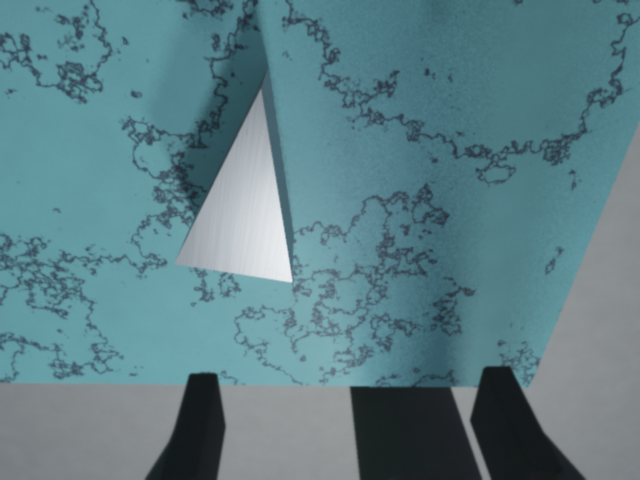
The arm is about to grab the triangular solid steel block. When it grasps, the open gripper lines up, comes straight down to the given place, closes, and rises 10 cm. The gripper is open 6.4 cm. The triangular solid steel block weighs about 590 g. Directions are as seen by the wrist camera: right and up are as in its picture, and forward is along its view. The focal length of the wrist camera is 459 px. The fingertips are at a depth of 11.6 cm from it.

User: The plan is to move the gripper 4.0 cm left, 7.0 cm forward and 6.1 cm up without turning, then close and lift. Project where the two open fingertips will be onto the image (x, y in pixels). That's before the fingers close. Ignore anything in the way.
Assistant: (161, 188) and (319, 186)

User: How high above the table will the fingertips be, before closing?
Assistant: 2.7 cm

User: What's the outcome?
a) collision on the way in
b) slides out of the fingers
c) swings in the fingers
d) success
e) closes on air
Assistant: d

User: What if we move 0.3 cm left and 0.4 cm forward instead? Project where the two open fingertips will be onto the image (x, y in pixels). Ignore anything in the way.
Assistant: (213, 395) and (458, 389)
